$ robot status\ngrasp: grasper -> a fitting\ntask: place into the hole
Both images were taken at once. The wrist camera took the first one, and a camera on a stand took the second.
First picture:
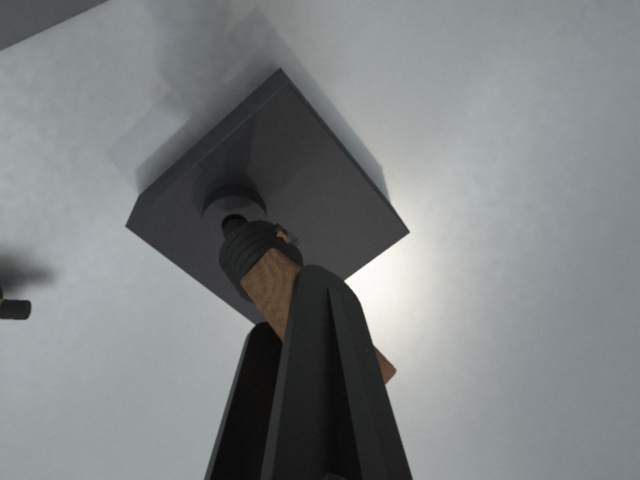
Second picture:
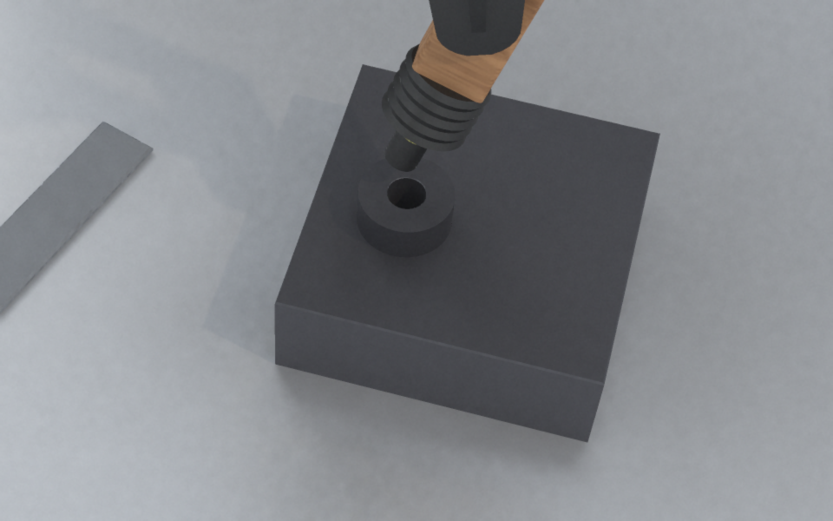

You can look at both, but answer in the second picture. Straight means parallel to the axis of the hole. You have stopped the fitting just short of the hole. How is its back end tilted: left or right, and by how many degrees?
Right, 20.1°
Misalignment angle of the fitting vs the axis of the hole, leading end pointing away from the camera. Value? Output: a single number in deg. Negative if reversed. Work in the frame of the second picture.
-12.5
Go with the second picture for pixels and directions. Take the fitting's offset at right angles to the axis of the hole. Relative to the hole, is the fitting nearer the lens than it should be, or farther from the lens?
Farther
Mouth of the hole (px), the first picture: (235,225)
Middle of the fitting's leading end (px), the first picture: (234,229)
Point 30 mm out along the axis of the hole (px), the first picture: (234,277)
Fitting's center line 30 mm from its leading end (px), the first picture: (278,282)
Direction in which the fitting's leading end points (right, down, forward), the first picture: [-0.54, -0.50, 0.68]
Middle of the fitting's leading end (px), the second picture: (400,159)
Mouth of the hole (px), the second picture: (406,193)
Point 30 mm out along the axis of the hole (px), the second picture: (414,108)
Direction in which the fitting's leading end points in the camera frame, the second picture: [-0.41, 0.66, 0.62]
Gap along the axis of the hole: 9 mm
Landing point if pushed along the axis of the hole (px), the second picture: (397,183)
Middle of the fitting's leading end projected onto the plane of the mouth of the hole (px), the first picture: (234,216)
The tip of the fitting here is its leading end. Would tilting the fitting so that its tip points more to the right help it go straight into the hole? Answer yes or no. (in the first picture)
yes
